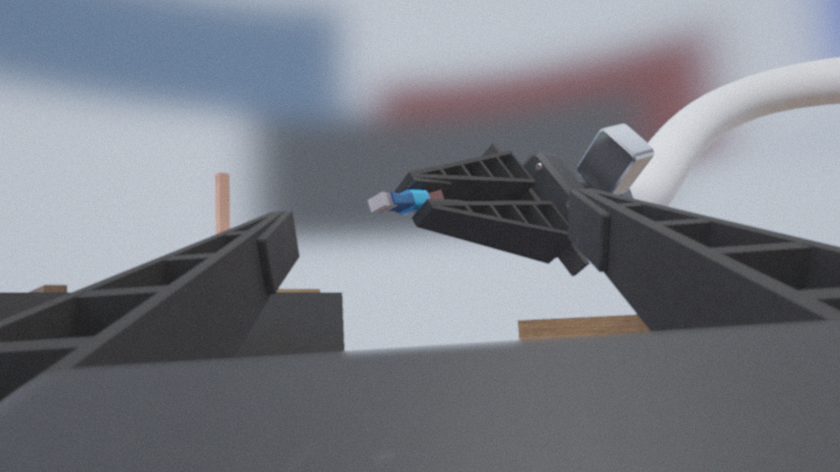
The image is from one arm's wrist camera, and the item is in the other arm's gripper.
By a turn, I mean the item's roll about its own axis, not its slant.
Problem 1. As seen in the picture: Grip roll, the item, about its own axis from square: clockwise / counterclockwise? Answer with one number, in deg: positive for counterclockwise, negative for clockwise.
-21

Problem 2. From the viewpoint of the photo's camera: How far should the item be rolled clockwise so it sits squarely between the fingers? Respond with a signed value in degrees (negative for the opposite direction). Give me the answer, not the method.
-21

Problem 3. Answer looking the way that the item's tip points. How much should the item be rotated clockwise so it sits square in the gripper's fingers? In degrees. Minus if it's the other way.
21

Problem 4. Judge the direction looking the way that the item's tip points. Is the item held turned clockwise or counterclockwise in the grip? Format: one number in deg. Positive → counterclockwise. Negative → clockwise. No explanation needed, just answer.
21

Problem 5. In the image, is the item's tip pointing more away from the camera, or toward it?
Toward
